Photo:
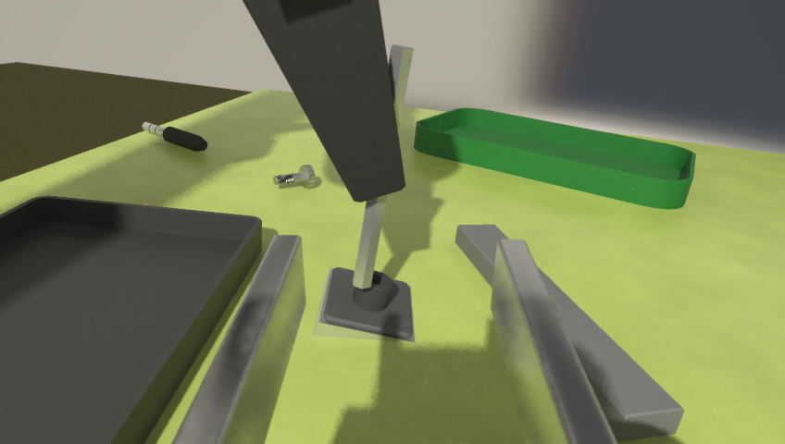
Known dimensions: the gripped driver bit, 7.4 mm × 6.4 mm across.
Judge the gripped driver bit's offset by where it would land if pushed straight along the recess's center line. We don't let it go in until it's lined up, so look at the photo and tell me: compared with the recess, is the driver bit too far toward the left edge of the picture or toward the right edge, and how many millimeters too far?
Toward the left edge, 4.7 mm
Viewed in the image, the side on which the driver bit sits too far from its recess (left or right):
Left
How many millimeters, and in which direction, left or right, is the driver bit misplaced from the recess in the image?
4.7 mm, left
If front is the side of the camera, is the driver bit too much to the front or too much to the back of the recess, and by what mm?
Too much to the front, 9.7 mm.
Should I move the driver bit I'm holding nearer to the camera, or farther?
I should move it farther.
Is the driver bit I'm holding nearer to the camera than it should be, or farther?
It's nearer than it should be.
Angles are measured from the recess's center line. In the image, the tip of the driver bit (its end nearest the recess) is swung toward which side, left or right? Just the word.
right
